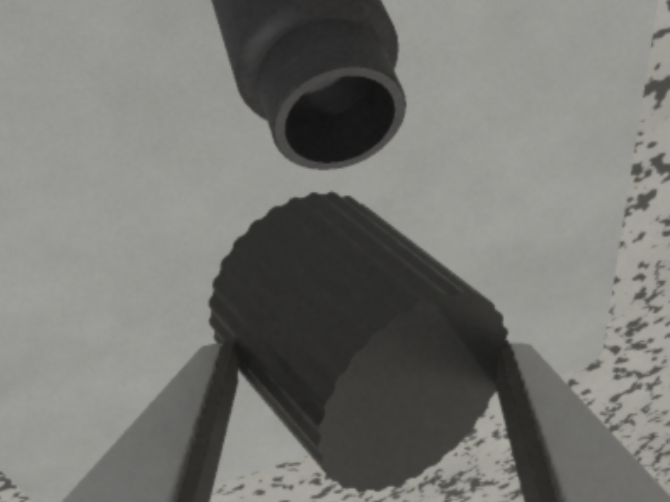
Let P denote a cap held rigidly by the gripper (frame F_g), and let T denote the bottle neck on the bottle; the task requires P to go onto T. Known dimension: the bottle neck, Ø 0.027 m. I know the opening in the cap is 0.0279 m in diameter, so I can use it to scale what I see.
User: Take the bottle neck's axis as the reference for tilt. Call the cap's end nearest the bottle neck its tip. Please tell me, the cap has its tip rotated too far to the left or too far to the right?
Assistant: Too far to the left.
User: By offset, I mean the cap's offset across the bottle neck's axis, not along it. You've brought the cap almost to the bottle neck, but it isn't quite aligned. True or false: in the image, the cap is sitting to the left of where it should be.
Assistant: True
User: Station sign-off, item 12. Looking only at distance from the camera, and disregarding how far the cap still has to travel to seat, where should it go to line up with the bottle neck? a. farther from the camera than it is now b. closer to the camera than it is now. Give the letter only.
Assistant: a
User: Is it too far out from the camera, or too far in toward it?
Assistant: Too far in toward the camera, 10.6 mm.
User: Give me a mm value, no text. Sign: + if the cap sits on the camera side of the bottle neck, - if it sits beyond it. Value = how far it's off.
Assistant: 10.6
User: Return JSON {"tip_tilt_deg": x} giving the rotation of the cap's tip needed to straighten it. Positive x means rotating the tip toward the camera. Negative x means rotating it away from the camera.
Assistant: {"tip_tilt_deg": 10}
